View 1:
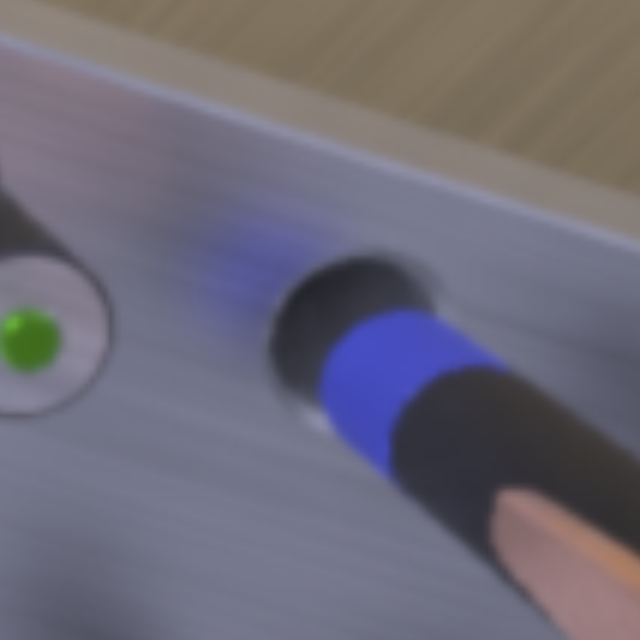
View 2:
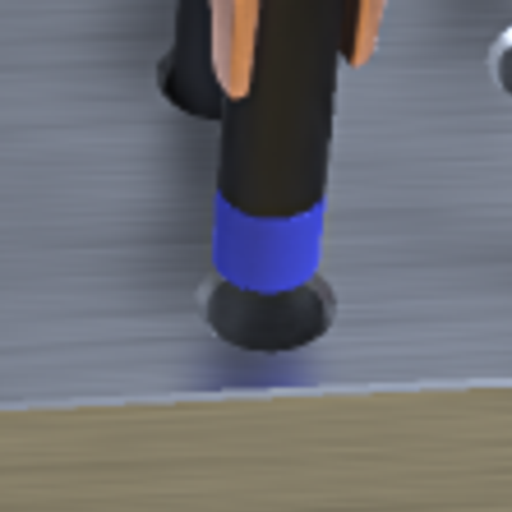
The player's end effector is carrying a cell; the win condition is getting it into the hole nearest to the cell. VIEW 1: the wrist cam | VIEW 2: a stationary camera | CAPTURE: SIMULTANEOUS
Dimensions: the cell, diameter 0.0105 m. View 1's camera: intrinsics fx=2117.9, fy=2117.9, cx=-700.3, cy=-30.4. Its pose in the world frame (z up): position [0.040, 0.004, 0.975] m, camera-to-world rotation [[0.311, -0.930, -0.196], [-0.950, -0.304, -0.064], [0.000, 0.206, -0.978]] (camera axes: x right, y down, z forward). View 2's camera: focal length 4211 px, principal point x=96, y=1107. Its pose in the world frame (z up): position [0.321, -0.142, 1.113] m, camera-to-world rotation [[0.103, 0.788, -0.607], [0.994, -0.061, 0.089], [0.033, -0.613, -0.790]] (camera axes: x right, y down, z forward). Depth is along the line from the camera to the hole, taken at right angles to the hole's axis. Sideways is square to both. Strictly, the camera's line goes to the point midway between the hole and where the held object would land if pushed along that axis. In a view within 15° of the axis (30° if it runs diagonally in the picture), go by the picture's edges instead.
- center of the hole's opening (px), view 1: x=361, y=342
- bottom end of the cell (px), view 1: x=395, y=382
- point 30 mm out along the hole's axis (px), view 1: x=623, y=545
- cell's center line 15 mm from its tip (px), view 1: x=520, y=480
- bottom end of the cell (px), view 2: x=265, y=259
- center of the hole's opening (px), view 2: x=266, y=303
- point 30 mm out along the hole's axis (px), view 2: x=286, y=56
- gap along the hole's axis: 4.9 mm
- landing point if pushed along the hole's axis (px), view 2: x=261, y=297
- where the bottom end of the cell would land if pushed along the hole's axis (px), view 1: x=360, y=354
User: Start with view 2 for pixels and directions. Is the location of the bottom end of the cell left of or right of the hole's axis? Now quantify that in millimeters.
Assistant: left, 0.4 mm
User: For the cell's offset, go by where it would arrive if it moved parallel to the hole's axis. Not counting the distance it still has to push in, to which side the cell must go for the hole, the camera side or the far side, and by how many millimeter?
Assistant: To the camera side, 0.8 mm.
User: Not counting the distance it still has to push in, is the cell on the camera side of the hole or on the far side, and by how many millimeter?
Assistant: On the far side, 0.8 mm.
